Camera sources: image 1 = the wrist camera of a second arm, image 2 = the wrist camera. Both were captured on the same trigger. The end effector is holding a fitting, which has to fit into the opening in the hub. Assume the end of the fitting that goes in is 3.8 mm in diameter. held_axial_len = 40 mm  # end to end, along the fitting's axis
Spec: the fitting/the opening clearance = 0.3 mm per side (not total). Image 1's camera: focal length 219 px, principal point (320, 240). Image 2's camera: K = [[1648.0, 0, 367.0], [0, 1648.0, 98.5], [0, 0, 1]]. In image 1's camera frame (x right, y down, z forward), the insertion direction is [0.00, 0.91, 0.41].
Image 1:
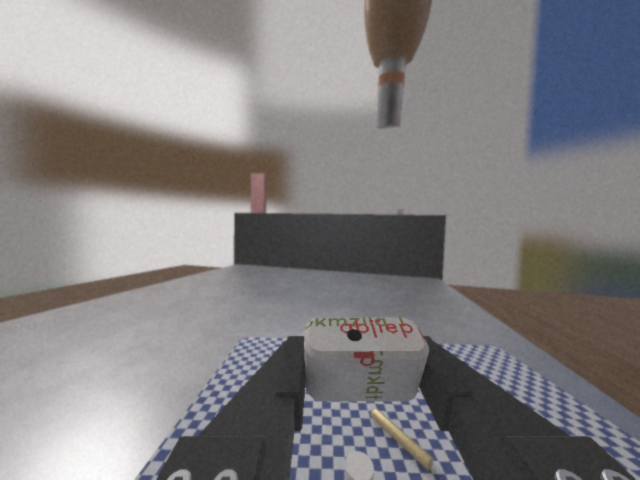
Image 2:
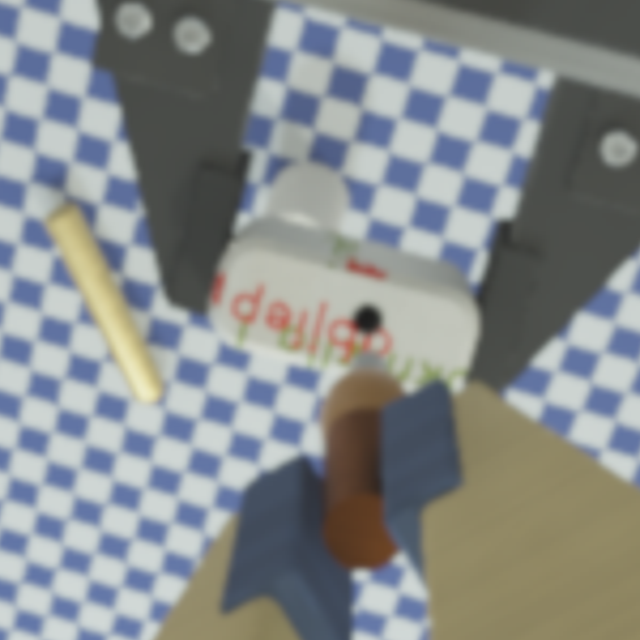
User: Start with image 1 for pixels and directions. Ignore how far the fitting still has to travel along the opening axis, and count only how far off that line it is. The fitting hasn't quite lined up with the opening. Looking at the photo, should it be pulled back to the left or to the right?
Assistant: It should be pulled back to the left.
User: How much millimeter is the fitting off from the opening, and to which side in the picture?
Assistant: 2.6 mm to the right
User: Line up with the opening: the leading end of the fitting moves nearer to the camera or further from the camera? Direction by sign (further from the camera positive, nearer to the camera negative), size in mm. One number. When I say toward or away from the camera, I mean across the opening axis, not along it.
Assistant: 7.3
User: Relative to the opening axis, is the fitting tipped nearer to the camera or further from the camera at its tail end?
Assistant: Further
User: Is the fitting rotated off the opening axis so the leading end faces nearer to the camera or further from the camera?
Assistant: Nearer
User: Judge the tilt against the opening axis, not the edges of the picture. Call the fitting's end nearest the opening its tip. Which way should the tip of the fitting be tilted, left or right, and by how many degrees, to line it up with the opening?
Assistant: Left, 2 degrees
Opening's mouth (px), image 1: (354, 335)
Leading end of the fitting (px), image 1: (387, 127)
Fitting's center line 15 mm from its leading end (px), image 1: (397, 5)
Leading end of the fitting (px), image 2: (369, 367)
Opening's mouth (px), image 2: (367, 319)
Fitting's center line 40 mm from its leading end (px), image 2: (364, 531)
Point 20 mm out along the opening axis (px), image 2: (364, 357)
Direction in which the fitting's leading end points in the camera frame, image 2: [0.01, -0.15, 0.99]
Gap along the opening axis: 54.1 mm
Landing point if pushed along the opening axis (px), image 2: (376, 263)
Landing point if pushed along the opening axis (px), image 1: (361, 358)
